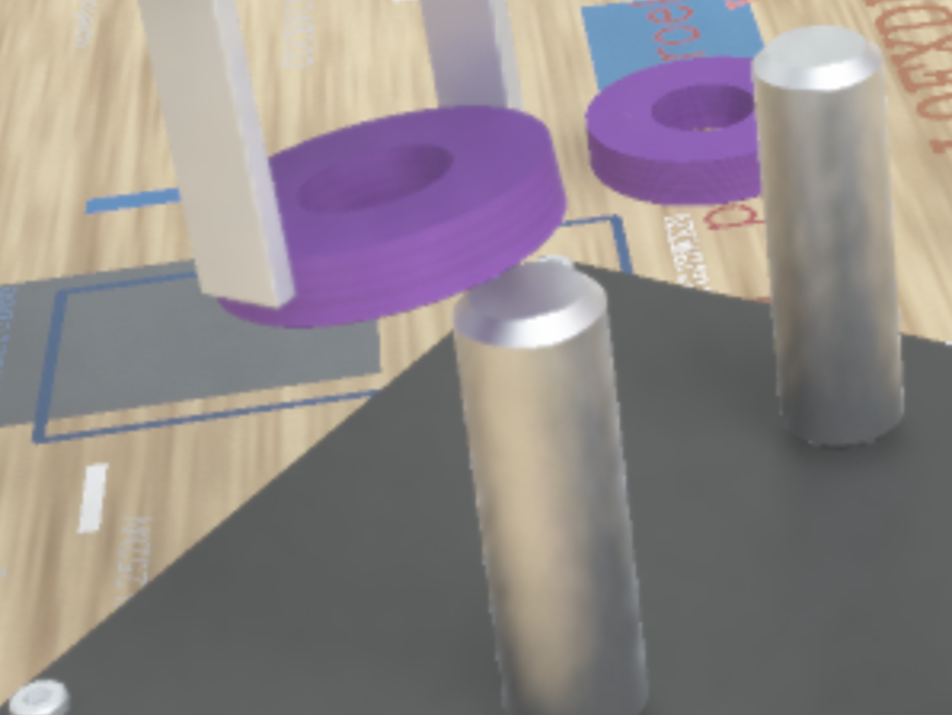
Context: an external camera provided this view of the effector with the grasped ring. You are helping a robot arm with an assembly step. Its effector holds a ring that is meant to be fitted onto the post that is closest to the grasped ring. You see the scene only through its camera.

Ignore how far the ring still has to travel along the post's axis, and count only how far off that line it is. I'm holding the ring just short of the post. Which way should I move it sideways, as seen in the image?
Right.
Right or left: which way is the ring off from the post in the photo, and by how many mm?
Left, 13.3 mm
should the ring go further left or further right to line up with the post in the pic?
further right
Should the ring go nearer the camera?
Yes
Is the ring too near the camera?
No
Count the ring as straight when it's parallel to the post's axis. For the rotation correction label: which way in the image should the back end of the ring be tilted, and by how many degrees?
Right, 7°
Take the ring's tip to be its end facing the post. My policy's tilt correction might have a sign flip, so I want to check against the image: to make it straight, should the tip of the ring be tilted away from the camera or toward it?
The tip should be tilted away from the camera.
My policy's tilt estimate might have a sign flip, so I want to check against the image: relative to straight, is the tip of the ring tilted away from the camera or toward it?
The tip is tilted toward the camera.
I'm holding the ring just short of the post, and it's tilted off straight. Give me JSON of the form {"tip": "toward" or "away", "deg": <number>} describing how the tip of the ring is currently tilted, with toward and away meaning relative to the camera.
{"tip": "toward", "deg": 7}
